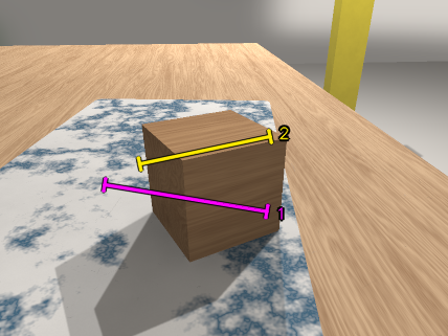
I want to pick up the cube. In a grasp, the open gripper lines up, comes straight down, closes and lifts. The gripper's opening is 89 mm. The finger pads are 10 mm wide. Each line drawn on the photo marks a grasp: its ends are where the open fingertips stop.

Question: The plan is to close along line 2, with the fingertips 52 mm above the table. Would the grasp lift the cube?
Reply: Yes
